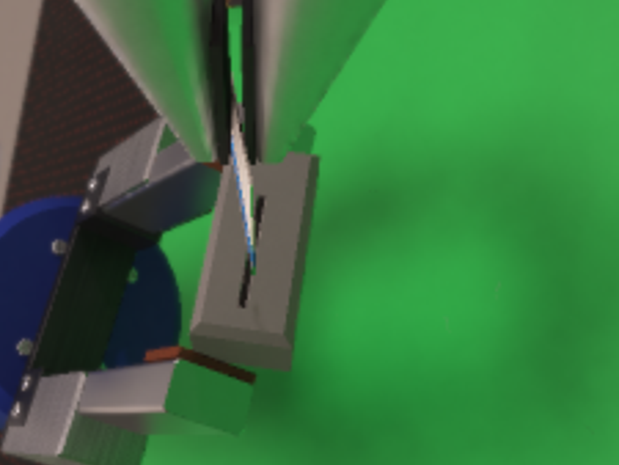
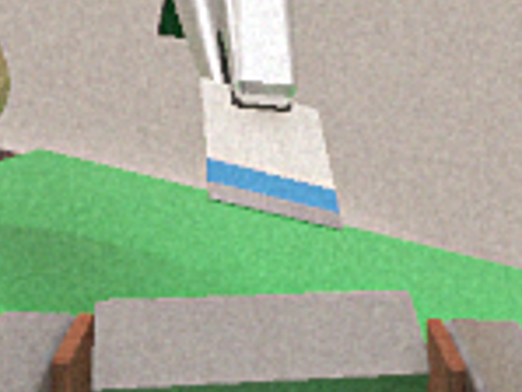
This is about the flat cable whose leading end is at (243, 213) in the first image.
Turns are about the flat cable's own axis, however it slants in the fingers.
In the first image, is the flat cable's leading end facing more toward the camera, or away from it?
away

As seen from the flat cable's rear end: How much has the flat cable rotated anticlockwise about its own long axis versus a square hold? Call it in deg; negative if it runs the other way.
11

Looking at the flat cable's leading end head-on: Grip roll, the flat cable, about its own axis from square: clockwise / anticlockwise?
clockwise

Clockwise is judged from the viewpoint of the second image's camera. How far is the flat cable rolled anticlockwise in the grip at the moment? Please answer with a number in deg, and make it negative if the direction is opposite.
-11

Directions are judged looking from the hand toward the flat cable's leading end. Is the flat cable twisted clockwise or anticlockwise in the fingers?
anticlockwise
